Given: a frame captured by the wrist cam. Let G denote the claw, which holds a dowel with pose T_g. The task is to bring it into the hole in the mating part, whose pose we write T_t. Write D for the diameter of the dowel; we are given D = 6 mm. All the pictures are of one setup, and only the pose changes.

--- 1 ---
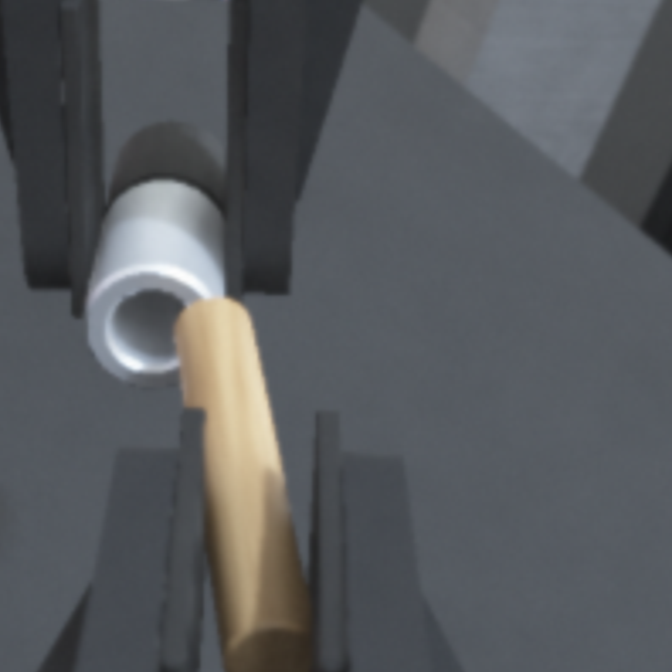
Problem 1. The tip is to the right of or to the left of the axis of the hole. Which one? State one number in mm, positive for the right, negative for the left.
5

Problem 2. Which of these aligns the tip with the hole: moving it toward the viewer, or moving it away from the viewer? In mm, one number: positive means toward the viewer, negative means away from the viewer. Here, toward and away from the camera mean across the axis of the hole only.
-2

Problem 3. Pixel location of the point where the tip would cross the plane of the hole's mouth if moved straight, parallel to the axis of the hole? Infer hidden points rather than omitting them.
(213, 319)

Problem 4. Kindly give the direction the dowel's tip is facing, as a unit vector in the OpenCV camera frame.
[-0.06, -0.62, 0.78]

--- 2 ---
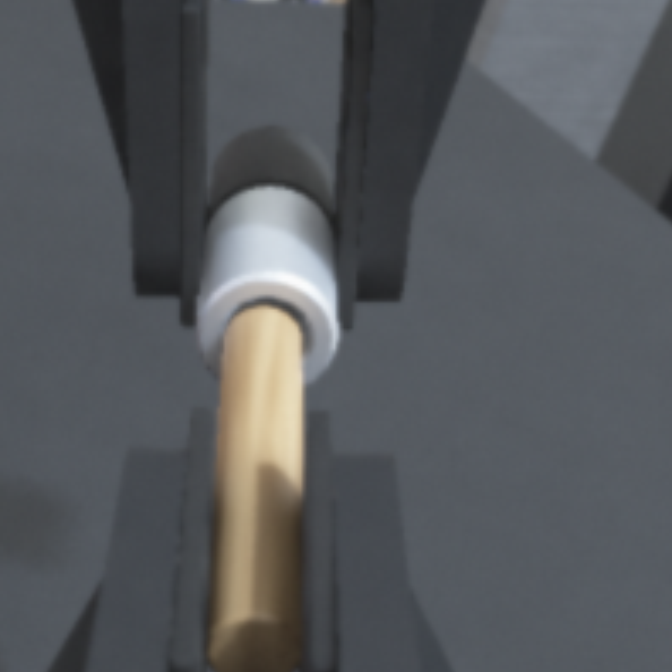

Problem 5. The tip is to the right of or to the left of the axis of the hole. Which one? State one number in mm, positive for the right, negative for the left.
0

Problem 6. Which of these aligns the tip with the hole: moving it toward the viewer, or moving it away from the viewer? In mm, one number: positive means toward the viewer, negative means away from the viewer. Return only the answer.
0

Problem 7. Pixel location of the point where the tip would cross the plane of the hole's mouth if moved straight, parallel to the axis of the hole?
(262, 339)

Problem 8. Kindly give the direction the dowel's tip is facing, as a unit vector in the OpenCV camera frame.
[0.07, -0.59, 0.80]

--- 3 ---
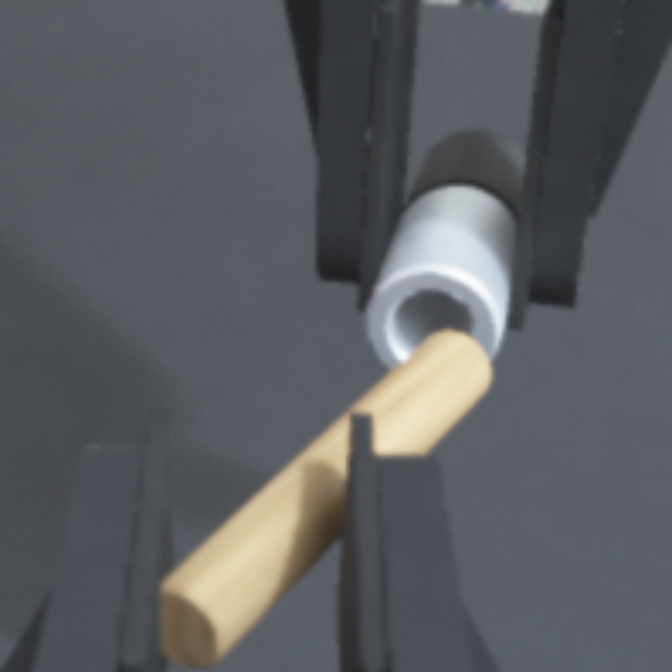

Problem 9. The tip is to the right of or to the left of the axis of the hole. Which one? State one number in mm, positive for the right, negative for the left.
3

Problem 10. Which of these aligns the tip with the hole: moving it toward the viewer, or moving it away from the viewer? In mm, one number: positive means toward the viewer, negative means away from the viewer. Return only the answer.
-2

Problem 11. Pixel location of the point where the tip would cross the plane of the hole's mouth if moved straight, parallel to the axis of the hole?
(470, 311)

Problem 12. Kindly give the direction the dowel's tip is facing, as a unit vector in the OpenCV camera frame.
[0.55, -0.49, 0.67]

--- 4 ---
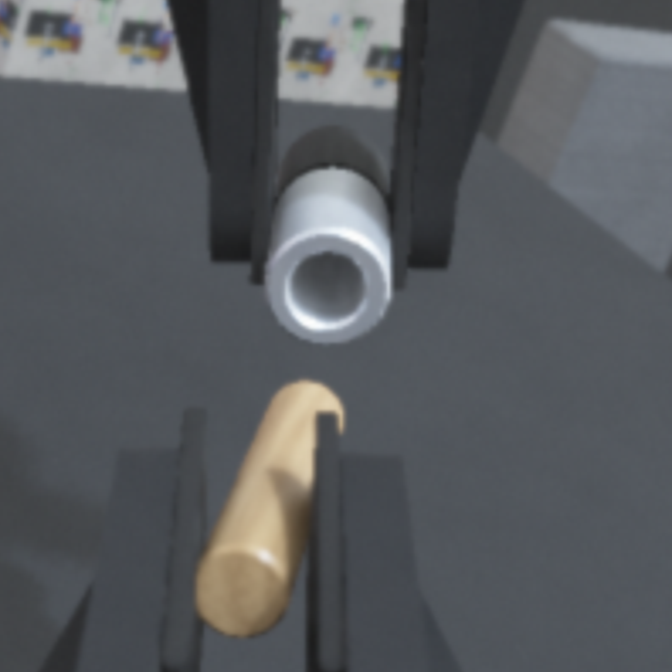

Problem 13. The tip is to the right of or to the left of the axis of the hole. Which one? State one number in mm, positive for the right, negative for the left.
-1

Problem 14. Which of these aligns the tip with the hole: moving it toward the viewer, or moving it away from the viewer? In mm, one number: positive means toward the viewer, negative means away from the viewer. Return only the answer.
3

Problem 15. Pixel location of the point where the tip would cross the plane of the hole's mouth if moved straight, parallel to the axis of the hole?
(311, 322)

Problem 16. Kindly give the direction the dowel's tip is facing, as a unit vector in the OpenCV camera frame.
[0.19, -0.35, 0.92]

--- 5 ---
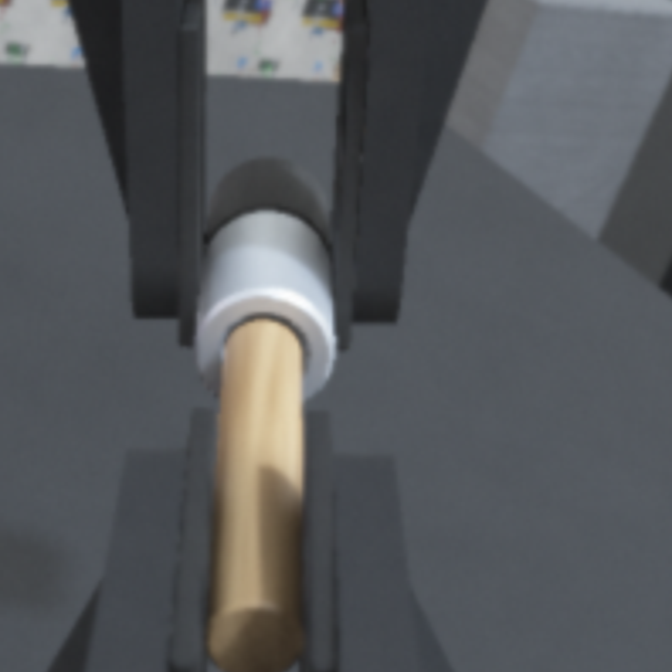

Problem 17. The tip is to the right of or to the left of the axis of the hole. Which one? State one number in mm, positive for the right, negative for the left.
0

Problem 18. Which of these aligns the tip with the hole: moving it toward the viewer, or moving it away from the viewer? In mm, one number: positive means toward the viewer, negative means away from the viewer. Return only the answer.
0

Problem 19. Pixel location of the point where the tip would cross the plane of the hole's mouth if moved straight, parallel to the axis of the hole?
(262, 353)

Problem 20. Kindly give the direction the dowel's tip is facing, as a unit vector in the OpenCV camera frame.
[0.07, -0.55, 0.83]

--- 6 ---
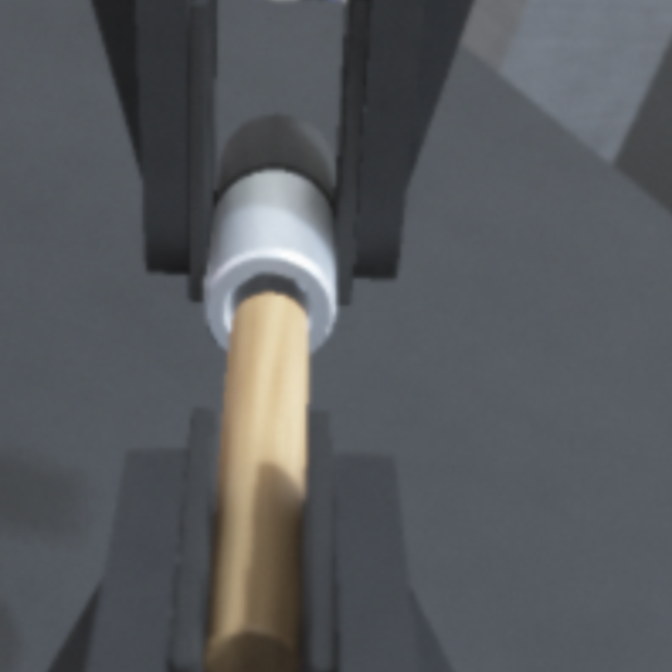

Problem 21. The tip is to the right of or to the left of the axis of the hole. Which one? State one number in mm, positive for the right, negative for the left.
0

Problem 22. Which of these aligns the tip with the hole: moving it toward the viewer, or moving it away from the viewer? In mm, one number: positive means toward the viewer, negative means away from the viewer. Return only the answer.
-4

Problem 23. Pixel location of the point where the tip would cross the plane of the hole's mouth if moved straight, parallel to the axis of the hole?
(272, 268)

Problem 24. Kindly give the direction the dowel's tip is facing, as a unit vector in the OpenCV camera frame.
[0.09, -0.63, 0.77]
